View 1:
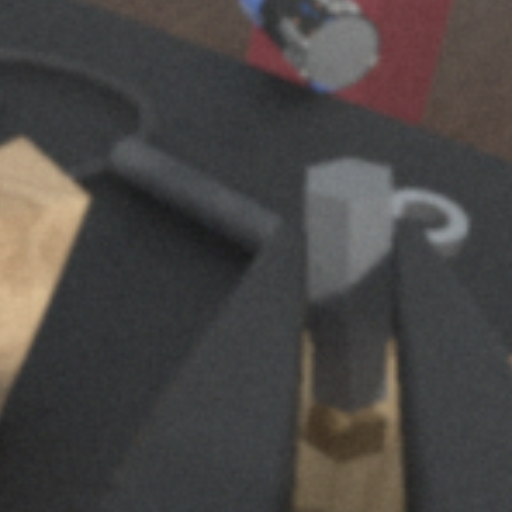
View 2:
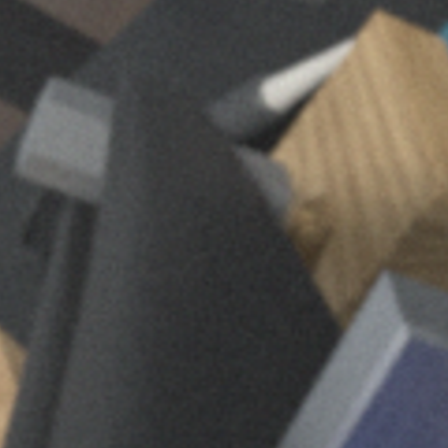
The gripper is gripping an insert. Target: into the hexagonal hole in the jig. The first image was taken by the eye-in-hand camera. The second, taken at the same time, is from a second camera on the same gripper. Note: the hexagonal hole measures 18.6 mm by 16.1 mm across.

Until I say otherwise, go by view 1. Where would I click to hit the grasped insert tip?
(349, 384)
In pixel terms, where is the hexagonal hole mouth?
(344, 428)
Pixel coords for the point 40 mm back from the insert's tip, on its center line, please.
(349, 203)
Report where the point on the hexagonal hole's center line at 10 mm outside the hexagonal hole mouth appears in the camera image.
(347, 387)
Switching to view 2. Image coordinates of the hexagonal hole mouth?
(303, 243)
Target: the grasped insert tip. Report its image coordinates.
(269, 211)
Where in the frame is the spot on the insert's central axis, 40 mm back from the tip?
(61, 135)
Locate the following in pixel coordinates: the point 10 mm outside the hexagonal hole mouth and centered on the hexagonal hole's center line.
(254, 224)
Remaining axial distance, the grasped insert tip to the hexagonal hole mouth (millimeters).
6.0 mm
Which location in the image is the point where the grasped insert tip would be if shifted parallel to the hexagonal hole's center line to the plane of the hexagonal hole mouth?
(299, 222)
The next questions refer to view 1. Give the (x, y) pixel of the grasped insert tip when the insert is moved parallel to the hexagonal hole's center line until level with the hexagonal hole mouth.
(347, 408)
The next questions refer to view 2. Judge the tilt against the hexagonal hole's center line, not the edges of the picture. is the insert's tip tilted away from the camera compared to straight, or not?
no
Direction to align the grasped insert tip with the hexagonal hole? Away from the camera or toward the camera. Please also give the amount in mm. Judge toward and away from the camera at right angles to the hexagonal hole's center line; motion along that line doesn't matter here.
toward, 4.4 mm
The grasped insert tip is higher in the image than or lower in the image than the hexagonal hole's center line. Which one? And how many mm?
higher, 3.1 mm
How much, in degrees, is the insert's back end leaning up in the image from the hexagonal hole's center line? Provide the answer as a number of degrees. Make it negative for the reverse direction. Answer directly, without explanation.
-1
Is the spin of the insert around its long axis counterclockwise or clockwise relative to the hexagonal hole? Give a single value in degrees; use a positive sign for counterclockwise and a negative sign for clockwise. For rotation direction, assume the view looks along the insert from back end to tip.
+8
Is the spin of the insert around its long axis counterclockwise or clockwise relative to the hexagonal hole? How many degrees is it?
counterclockwise, 8 deg
